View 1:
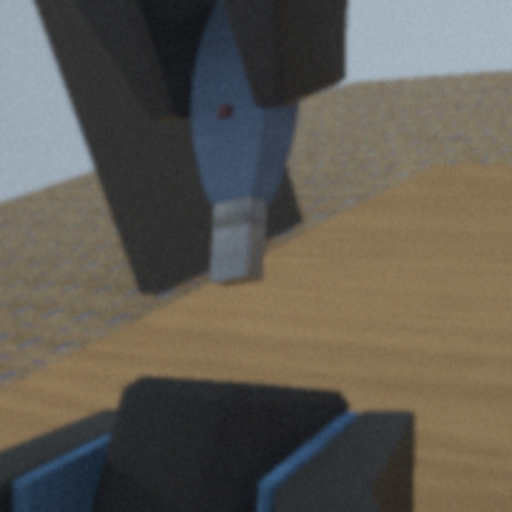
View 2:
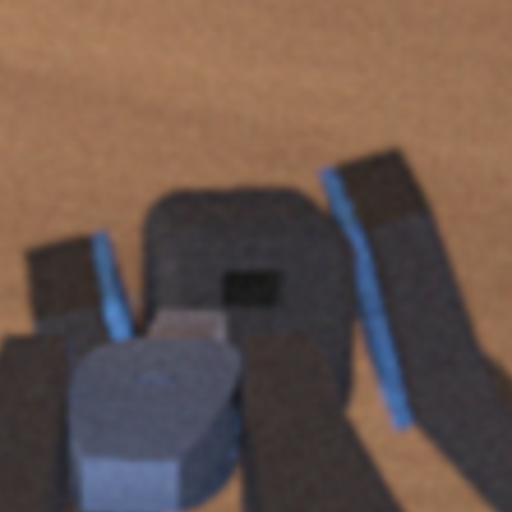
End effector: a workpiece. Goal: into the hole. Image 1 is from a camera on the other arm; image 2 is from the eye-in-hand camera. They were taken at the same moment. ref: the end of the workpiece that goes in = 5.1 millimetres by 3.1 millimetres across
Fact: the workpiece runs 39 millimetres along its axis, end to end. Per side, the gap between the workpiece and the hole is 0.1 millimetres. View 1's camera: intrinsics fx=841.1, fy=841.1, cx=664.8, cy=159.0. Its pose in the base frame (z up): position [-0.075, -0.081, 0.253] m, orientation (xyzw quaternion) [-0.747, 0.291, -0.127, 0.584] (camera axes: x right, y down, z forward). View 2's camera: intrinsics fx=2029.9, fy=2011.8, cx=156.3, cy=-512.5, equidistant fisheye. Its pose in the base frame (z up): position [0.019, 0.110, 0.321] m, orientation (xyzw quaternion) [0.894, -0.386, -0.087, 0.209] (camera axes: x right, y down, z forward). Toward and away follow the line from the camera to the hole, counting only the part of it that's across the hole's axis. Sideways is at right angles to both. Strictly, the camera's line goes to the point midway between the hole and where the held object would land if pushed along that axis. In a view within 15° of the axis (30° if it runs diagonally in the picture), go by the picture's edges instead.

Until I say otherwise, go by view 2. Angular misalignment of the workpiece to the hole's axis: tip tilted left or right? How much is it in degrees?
right, 10°

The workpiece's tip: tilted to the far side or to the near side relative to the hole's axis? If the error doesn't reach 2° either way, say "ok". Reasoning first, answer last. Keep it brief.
Tip at (191, 329)
30 mm back along its center line: (147, 441)
If it were straight, that would be at (254, 450)
The difference has a component of 55.8 px to the near side
At about 14.75 px/mm, that's 55.8 / 14.75 = 3.8 mm
Its back end leans asin(3.8 / 30) = 7° that way, so its tip points to the far side
Final answer: far side

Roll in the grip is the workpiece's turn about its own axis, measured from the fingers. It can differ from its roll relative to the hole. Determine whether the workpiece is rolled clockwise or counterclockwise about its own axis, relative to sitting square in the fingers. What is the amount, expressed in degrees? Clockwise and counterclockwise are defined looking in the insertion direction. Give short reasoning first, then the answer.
Across its tip, its midline runs from (157, 328) to (224, 330)
Square in the fingers, that would run from (157, 329) to (224, 330)
So it's rolled about 0°
Final answer: 0°
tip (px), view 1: (236, 281)
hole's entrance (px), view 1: (266, 384)
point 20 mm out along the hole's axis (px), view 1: (303, 208)
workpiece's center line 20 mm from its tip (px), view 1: (245, 123)
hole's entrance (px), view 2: (253, 288)
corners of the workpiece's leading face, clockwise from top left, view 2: (157, 309), (224, 311), (224, 349), (157, 347)
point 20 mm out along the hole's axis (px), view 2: (297, 352)
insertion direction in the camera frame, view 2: [-0.11, 0.15, 0.98]
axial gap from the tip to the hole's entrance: 11.0 mm
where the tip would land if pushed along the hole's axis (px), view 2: (173, 295)
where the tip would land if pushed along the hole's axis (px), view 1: (214, 379)

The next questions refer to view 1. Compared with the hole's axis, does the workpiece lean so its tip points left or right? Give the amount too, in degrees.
right, 9°

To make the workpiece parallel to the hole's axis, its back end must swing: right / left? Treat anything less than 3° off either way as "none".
right

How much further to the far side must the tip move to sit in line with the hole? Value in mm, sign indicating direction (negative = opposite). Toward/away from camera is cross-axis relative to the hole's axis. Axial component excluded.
-3.9

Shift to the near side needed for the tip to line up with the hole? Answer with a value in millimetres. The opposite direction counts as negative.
3.9

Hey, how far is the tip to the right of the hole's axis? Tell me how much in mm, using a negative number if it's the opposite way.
-5.3

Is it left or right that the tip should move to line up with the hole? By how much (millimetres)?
right, 5.3 mm
